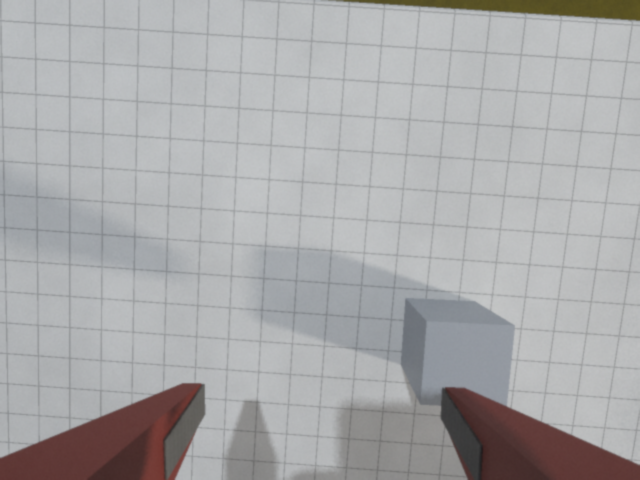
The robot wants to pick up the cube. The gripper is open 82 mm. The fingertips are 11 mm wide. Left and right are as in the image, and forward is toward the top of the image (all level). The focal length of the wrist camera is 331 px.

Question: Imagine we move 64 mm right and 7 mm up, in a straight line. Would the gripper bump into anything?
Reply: No.

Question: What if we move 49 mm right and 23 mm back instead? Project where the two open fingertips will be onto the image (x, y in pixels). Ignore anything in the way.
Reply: [344, 461] and [578, 466]

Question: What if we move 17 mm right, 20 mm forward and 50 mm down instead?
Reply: [275, 303] and [442, 305]

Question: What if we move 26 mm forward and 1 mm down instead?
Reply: [203, 325] and [442, 329]

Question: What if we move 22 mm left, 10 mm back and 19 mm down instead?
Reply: [168, 394] and [369, 398]

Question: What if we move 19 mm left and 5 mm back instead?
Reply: [151, 411] and [384, 415]

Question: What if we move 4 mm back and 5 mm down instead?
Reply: [210, 401] and [435, 405]

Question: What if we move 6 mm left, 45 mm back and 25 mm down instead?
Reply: [214, 464] and [402, 467]
